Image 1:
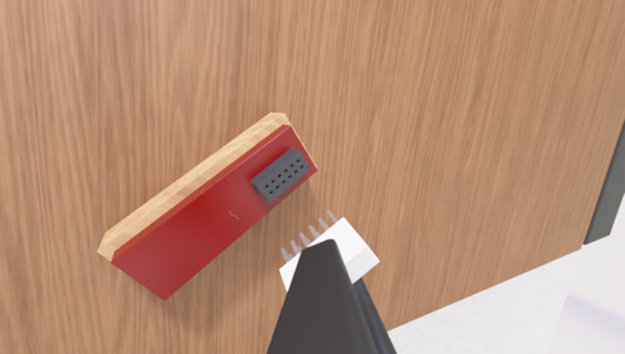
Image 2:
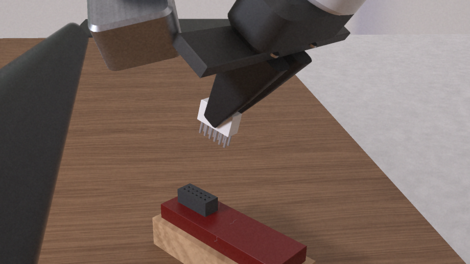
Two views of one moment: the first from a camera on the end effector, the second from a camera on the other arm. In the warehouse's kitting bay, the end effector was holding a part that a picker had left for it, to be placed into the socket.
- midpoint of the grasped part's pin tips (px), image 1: [309, 233]
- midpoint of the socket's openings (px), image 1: [285, 176]
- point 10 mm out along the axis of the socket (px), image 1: [295, 182]
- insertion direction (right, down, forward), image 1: [-0.49, -0.22, 0.84]
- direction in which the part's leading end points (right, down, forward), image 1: [-0.35, -0.40, 0.85]
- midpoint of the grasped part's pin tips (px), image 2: [214, 139]
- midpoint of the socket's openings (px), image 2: [197, 193]
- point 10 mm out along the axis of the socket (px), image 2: [197, 177]
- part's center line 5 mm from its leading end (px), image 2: [215, 131]
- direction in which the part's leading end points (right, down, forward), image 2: [-0.22, 0.86, 0.47]
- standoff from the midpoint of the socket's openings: 38 mm
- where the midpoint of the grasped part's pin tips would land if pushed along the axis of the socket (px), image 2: [213, 198]
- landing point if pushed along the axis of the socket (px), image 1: [266, 197]
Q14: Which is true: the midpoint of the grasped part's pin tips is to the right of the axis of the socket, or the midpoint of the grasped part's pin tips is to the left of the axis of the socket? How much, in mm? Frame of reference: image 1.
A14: 9 mm left
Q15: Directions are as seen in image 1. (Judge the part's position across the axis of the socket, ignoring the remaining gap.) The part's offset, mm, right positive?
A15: -9 mm
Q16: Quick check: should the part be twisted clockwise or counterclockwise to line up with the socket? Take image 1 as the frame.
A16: clockwise
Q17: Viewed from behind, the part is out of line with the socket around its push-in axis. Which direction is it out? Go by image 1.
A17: Counterclockwise
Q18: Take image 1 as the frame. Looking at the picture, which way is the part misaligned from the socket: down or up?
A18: Down
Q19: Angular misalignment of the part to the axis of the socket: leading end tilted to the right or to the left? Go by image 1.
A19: right
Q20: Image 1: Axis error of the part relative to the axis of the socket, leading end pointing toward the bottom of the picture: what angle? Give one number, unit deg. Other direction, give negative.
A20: -10
